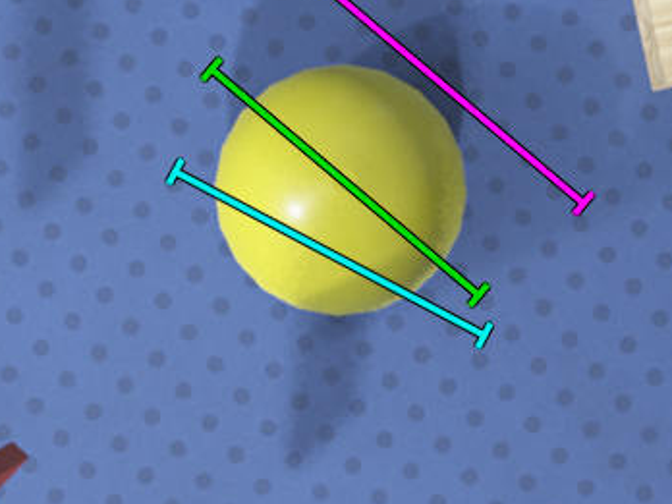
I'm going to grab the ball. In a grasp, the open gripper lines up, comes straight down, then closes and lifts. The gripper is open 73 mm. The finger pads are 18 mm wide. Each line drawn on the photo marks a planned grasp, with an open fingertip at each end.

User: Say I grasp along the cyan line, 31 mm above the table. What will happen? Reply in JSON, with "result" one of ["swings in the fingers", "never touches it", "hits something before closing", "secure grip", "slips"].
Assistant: {"result": "secure grip"}
